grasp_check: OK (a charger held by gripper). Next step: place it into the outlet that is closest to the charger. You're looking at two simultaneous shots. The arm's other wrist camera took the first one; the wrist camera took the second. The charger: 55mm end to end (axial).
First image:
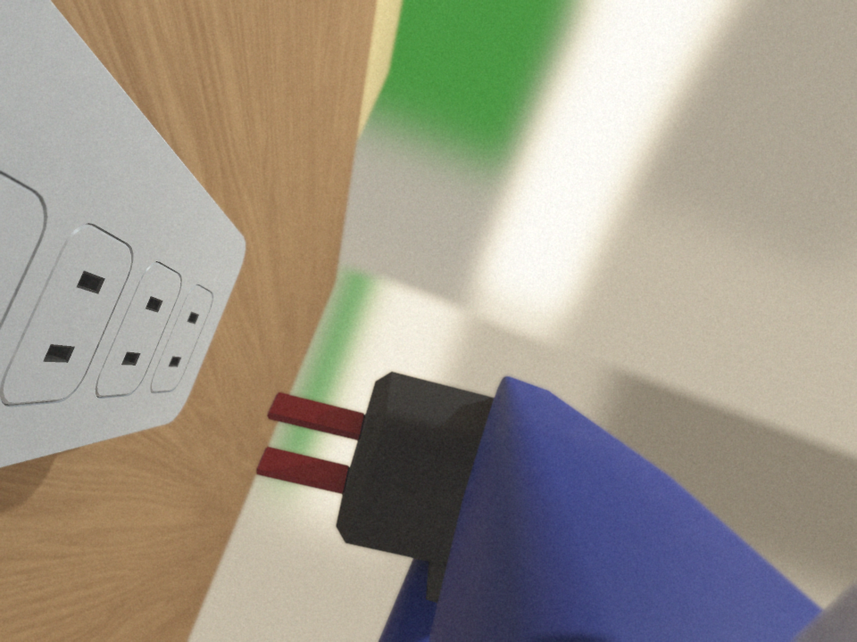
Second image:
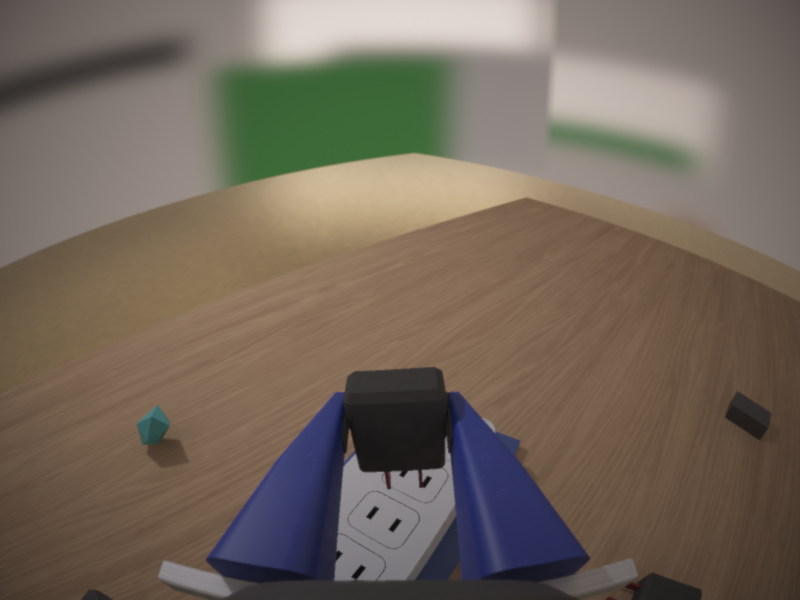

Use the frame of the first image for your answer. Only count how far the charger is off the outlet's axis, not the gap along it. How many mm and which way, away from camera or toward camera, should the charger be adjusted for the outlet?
5.5 mm toward the camera.

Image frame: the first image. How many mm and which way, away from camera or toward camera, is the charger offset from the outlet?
5.5 mm away from the camera.

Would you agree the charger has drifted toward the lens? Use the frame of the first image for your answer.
No

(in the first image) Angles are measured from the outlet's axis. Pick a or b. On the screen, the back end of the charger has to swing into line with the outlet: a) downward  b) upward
a

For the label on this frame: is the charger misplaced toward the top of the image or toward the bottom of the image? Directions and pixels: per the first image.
Bottom

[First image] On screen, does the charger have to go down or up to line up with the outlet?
Up
